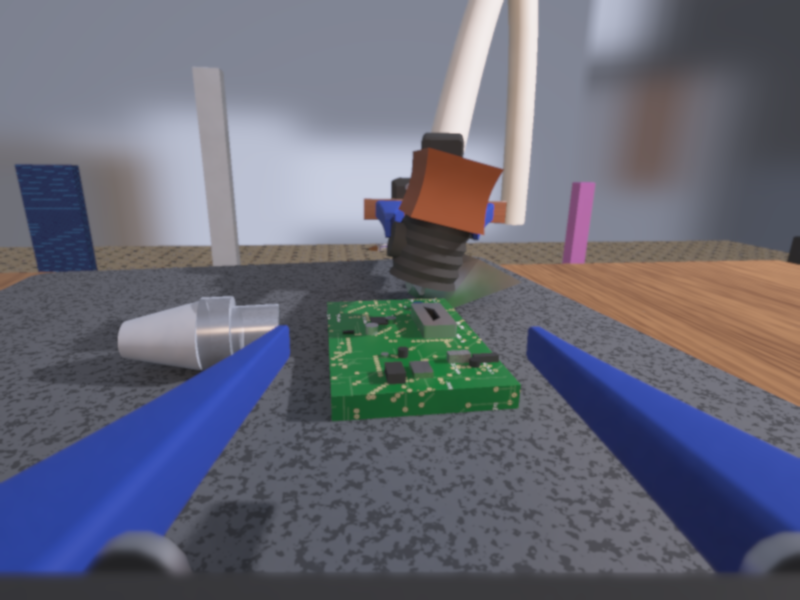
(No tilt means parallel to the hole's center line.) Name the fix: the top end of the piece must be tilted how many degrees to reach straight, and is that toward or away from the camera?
3.9 degrees toward the camera
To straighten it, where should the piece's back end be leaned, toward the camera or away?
It should be leaned toward the camera.
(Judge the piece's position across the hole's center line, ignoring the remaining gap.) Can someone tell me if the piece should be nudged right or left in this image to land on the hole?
It should be nudged right.
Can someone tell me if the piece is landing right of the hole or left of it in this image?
It's landing left of it.
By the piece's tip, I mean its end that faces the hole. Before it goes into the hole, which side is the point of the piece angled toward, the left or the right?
It's angled toward the left.
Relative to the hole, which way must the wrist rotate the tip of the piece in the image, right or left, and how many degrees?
Right, 13.2 degrees
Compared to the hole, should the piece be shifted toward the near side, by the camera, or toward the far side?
Toward the far side, 4 mm.
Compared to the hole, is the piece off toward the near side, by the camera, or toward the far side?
Toward the near side, 4 mm.
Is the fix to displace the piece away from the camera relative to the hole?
Yes
